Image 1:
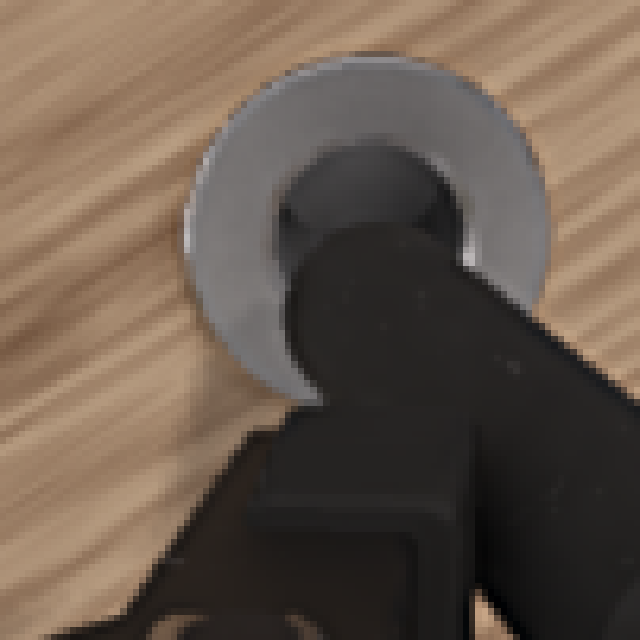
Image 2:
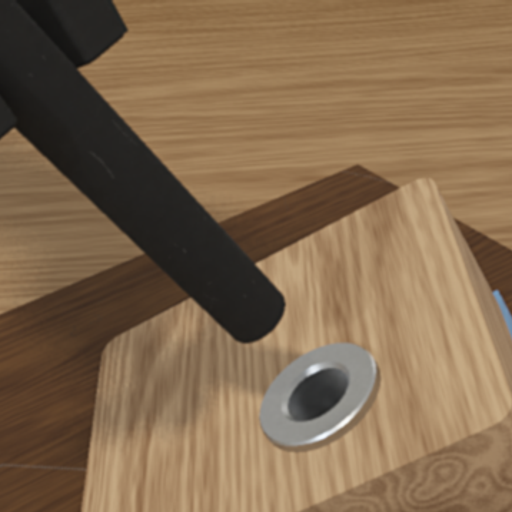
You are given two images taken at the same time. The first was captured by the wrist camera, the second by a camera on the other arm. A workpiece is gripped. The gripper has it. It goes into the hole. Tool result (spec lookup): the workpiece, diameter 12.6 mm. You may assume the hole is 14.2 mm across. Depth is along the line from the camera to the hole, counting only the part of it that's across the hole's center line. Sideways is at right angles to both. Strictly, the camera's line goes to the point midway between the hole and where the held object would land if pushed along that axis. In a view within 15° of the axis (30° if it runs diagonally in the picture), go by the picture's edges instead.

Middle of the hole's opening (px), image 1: [370, 239]
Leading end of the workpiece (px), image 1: [376, 314]
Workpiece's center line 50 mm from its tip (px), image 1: [561, 498]
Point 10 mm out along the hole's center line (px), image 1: [374, 269]
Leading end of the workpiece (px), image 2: [257, 315]
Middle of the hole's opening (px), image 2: [315, 391]
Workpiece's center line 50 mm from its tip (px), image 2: [75, 129]
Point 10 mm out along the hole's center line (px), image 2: [290, 359]
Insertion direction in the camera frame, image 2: [0.46, 0.62, 0.63]
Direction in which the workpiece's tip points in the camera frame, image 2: [0.48, 0.49, 0.73]
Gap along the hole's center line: 22.3 mm
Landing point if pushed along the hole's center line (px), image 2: [314, 390]
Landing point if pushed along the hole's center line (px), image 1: [366, 242]
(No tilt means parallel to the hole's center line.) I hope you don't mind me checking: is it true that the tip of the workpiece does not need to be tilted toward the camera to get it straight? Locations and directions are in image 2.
No
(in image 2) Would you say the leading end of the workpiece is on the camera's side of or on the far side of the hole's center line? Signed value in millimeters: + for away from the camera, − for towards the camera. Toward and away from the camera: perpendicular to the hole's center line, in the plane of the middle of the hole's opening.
0.4
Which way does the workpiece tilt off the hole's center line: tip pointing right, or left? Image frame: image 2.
Right
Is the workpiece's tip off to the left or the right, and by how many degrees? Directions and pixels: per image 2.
The right, 5°
